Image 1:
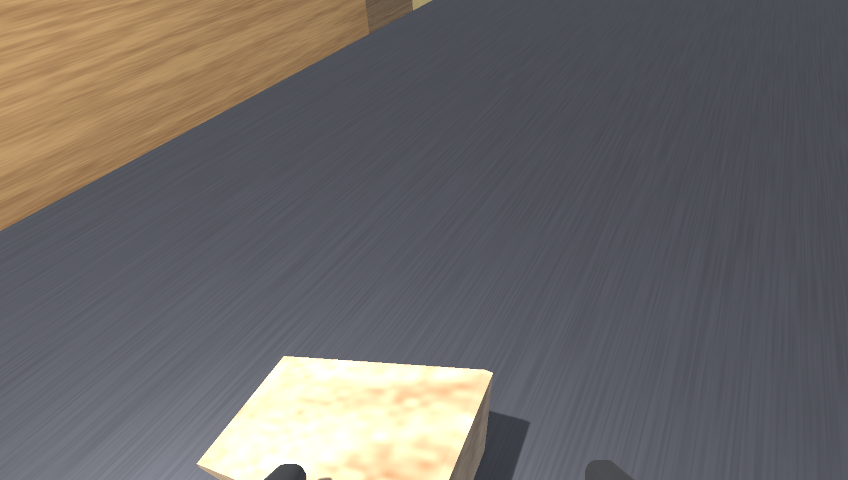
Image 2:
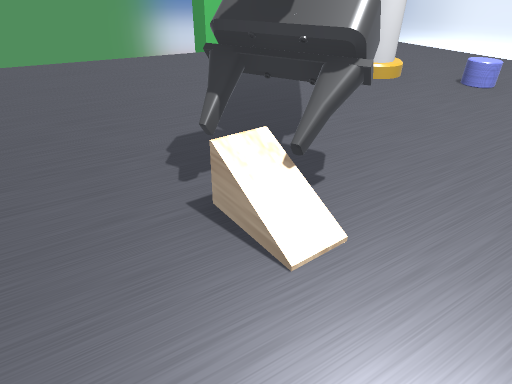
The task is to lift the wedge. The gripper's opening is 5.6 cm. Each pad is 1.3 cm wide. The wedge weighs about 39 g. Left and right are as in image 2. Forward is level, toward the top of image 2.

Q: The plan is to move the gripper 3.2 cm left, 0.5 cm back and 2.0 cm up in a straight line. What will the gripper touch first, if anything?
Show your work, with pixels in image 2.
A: Path of the gripper's tip: (248, 140) to (191, 109)
Height above the table: 3.5 cm to 5.5 cm
Nothing is in the way.
Answer: Nothing
